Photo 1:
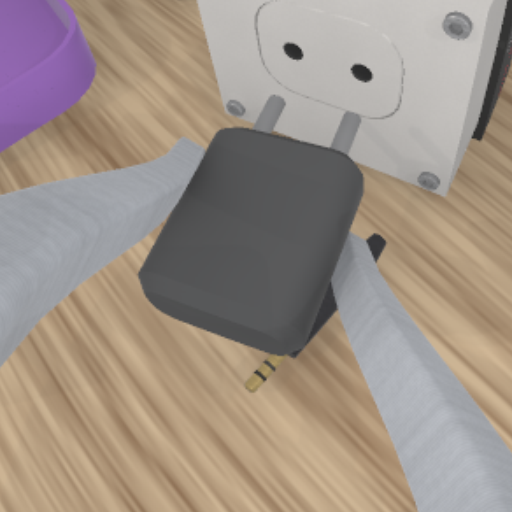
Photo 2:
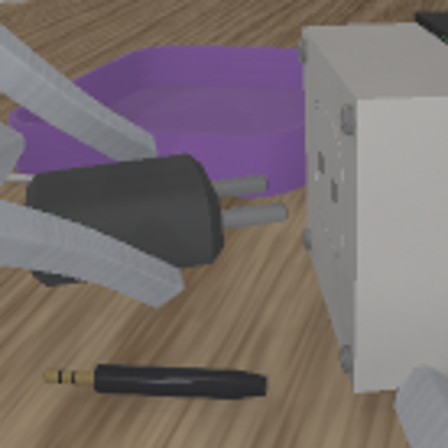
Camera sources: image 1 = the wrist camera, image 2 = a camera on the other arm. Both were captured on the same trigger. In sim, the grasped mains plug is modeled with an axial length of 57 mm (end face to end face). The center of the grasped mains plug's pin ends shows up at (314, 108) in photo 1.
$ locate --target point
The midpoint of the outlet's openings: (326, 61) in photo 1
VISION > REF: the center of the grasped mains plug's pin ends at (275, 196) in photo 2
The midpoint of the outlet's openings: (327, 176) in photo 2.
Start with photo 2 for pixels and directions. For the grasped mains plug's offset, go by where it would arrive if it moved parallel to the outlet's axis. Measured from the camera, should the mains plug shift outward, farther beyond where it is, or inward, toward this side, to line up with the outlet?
Outward
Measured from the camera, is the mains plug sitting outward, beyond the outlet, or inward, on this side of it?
Inward
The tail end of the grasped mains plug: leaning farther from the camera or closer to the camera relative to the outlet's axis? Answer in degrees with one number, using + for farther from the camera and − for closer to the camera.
-7
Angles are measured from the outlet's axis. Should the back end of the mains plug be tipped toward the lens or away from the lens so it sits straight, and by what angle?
Away from the lens, 7°
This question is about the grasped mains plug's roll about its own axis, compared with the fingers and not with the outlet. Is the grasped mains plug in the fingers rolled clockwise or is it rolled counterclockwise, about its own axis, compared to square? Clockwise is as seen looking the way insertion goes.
counterclockwise
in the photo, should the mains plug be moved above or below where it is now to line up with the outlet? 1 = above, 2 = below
1
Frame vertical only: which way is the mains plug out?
Toward the bottom
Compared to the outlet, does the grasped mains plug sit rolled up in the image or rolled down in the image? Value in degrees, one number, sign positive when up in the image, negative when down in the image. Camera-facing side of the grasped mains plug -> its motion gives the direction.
+1
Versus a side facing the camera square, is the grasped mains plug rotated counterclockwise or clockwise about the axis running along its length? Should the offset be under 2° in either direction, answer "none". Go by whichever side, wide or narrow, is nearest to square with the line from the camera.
clockwise
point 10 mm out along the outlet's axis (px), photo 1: (308, 87)
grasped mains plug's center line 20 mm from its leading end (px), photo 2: (190, 207)
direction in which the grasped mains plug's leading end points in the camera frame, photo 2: [0.98, -0.14, 0.14]
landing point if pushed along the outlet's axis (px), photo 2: (329, 193)
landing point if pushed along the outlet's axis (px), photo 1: (338, 74)
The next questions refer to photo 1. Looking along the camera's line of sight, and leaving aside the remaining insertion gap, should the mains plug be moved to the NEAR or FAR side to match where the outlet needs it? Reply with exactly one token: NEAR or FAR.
NEAR
